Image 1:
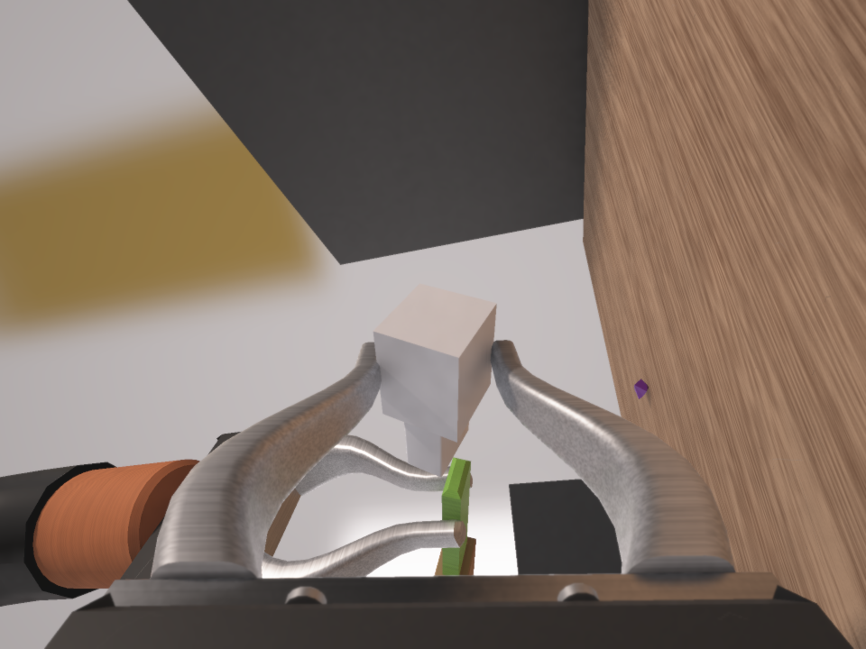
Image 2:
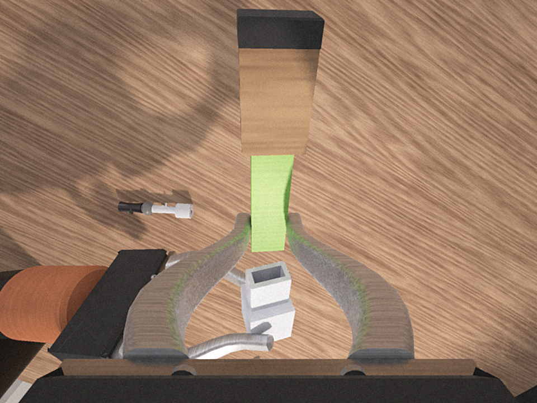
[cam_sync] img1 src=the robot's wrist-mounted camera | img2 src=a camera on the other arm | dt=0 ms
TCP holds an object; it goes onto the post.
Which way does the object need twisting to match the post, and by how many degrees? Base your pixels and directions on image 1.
Counterclockwise, 11°

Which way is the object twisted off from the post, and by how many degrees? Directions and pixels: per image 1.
Clockwise, 11°

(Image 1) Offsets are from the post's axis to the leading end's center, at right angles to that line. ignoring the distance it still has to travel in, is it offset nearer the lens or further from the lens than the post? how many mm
further from the lens, 2 mm

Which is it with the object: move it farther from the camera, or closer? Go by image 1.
Move it closer to the camera, 2 mm.

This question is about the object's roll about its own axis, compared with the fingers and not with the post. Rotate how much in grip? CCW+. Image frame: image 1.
+27°

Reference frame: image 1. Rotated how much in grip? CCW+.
-27°

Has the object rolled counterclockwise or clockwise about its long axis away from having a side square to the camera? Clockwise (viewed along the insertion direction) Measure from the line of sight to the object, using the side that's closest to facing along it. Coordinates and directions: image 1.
clockwise
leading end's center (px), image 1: [438, 445]
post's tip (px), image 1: [456, 474]
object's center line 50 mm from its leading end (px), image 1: [437, 336]
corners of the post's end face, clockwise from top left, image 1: [456, 459], [465, 461], [457, 491], [447, 489]
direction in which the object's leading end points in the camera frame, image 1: [0.02, 0.80, 0.60]
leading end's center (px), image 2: [268, 274]
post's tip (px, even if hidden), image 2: [267, 248]
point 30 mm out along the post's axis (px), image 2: [265, 280]
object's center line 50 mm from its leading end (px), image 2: [265, 318]
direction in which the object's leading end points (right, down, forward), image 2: [0.03, -0.76, -0.65]
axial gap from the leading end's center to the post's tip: 1.4 cm
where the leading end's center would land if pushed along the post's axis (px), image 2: [269, 258]
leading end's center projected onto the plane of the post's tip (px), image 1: [439, 469]
